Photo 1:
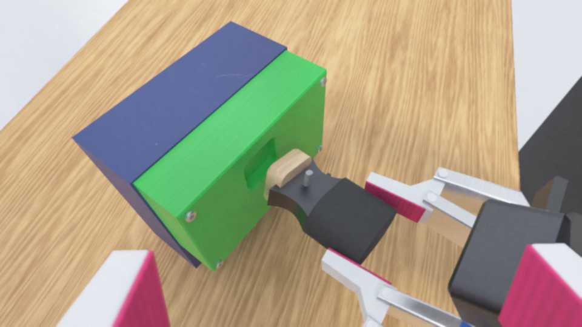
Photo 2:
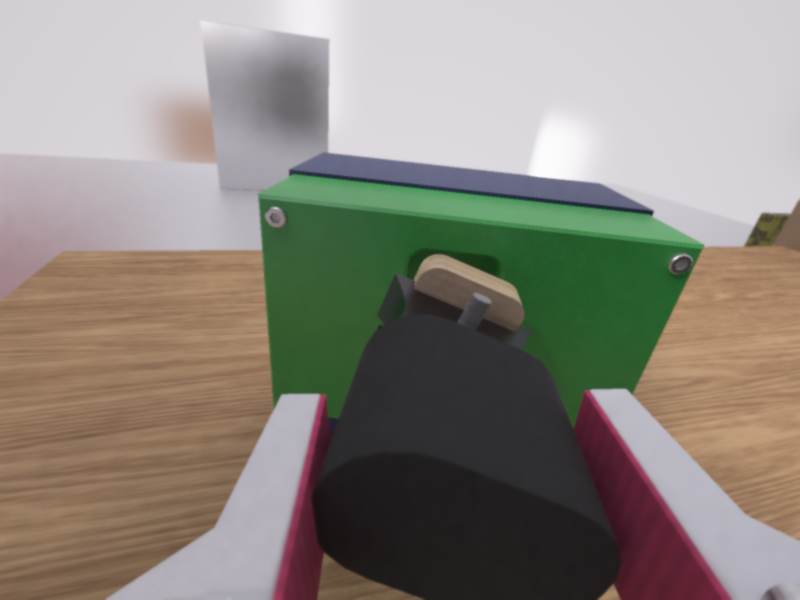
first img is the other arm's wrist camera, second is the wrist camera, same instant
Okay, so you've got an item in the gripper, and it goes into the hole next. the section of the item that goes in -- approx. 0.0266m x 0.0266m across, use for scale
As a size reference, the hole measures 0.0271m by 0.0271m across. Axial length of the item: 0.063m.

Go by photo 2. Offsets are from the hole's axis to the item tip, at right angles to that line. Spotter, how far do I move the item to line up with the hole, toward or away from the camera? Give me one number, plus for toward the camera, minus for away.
-3.0 mm
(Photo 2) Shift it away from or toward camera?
Away
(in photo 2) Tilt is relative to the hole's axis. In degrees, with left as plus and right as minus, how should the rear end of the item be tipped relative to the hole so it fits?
-2°
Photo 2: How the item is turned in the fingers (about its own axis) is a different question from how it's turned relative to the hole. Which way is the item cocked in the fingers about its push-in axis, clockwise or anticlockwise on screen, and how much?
clockwise, 22°
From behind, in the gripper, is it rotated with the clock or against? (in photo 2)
with
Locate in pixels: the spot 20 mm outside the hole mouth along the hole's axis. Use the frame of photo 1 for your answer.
[289, 182]
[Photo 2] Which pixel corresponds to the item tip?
[454, 309]
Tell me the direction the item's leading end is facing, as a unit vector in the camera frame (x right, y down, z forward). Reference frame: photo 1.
[-0.77, -0.51, 0.39]
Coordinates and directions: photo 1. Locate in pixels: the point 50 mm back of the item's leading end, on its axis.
[355, 224]
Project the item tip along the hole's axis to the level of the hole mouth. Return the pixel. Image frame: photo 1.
[261, 161]
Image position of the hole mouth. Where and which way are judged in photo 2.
[449, 297]
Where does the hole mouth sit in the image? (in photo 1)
[262, 164]
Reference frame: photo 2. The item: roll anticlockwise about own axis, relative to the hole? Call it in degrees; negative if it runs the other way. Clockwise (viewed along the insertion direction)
-17
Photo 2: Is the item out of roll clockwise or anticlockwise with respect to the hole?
clockwise
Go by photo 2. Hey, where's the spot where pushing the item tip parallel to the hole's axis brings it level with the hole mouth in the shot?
[451, 287]
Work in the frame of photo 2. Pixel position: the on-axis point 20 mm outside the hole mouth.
[453, 332]
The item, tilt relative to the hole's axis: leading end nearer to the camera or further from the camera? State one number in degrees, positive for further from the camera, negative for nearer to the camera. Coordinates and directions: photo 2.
1
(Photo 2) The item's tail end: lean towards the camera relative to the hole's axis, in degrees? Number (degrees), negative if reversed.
1
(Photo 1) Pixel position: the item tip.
[280, 173]
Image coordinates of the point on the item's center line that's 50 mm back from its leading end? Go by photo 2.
[457, 462]
